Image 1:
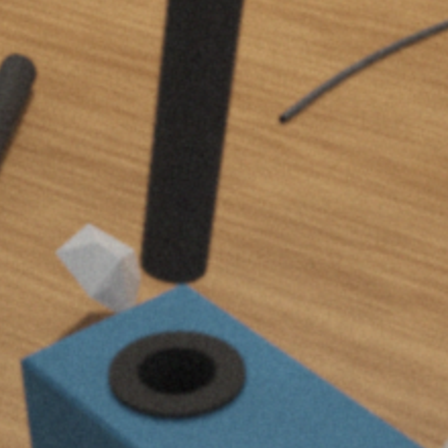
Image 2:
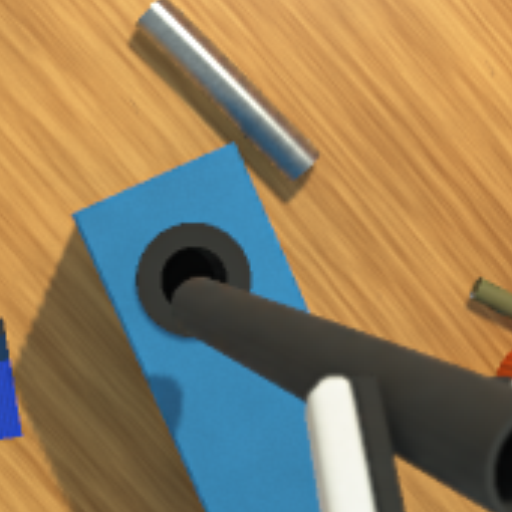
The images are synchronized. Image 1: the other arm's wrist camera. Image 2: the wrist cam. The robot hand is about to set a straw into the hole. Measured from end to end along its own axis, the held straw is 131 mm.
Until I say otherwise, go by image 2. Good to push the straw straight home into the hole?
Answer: Not yet. Tilt the straw's back end 7° left and 3° toward the top of the picture, pivoting on its tip. Move the straw 4.3 mm toward the top of the picture. Then push it straight in.
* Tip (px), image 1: [173, 264]
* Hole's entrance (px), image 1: [177, 370]
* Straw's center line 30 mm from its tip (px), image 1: [195, 84]
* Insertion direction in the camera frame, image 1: [0.00, 0.76, 0.65]
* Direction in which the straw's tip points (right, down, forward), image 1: [-0.14, 0.74, 0.66]
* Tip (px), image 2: [199, 306]
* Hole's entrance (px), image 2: [194, 280]
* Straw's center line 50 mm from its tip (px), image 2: [275, 341]
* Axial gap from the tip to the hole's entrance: 23.1 mm
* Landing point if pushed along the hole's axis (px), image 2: [190, 302]
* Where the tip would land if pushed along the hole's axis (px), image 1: [179, 386]
